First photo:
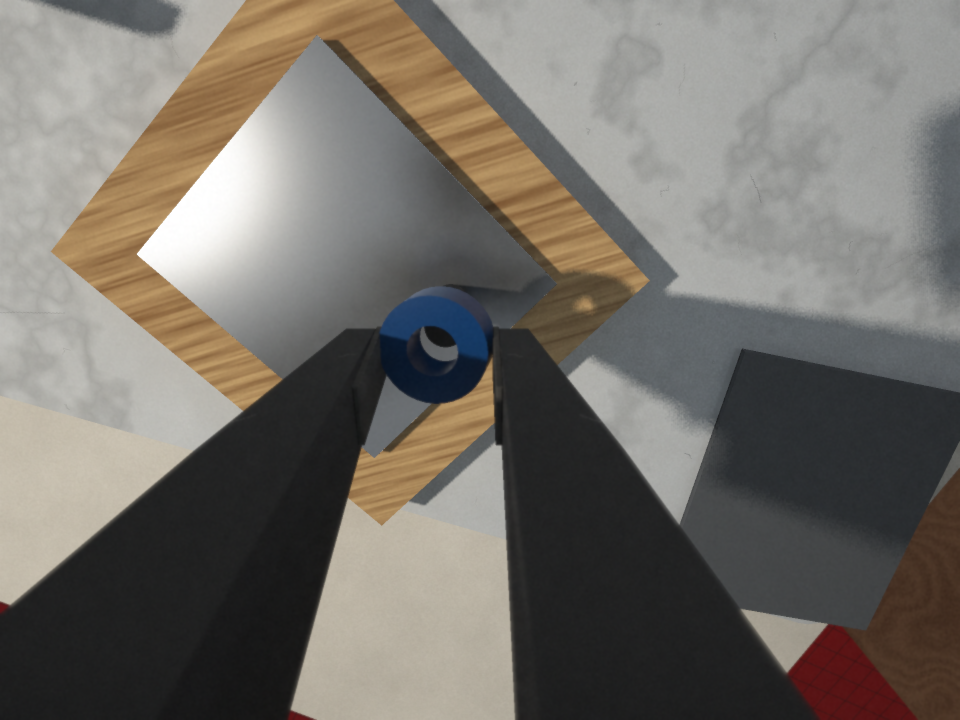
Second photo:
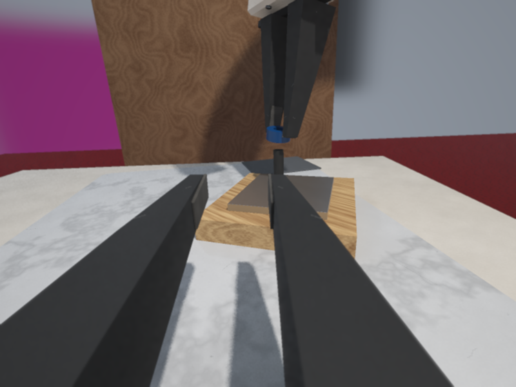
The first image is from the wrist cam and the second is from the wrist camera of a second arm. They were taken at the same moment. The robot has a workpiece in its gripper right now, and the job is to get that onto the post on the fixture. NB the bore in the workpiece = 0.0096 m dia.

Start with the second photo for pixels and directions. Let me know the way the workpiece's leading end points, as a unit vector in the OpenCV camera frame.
[-0.05, 0.88, 0.47]
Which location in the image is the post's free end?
(278, 149)
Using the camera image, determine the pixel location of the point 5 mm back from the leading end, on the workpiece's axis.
(278, 133)
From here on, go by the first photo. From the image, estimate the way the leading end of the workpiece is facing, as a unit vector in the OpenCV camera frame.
[0.17, -0.30, 0.94]
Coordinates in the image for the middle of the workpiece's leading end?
(443, 337)
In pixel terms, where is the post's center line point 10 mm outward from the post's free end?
(442, 339)
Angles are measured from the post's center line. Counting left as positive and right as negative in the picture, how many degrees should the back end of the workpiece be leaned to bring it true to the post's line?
-10°
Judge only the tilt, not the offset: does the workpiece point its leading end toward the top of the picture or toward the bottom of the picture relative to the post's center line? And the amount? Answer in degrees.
up, 1°
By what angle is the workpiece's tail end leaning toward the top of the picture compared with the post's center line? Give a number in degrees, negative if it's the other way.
-1
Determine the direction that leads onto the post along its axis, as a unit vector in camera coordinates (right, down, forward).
[0.00, -0.30, 0.95]
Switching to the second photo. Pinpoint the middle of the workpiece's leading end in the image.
(278, 139)
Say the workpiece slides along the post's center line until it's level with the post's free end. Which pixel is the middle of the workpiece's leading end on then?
(278, 149)
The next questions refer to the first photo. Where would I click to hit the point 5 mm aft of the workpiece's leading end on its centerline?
(437, 344)
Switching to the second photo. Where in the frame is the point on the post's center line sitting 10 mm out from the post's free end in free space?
(278, 138)
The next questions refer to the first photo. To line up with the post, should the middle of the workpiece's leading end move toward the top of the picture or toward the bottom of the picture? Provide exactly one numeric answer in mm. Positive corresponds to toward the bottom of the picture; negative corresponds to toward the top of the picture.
0.0
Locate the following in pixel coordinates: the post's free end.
(445, 327)
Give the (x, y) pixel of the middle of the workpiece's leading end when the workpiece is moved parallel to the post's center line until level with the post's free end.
(446, 326)
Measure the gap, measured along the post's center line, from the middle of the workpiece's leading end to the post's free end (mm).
8.8 mm
